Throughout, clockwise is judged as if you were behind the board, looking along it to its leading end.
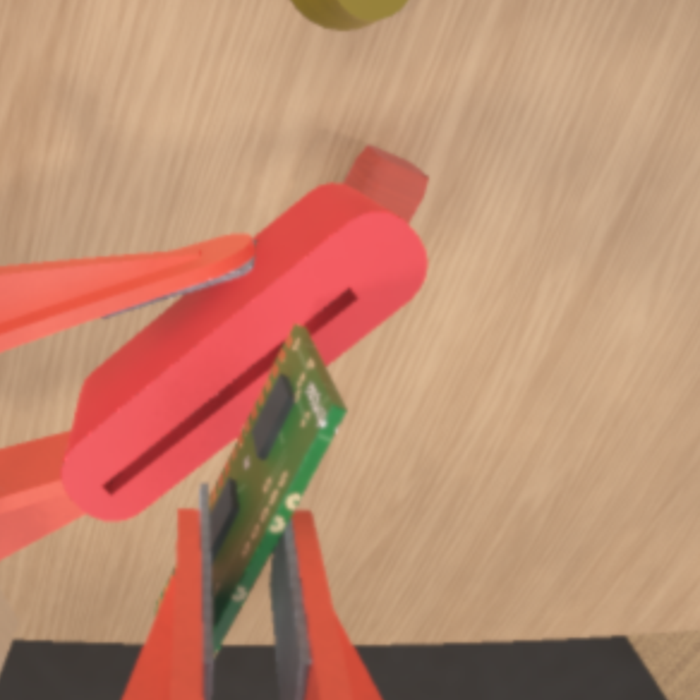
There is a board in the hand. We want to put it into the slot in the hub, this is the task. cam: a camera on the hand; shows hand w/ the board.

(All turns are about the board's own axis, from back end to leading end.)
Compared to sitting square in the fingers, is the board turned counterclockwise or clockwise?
Clockwise

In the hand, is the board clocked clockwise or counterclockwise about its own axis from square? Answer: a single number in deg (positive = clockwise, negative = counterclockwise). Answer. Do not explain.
23
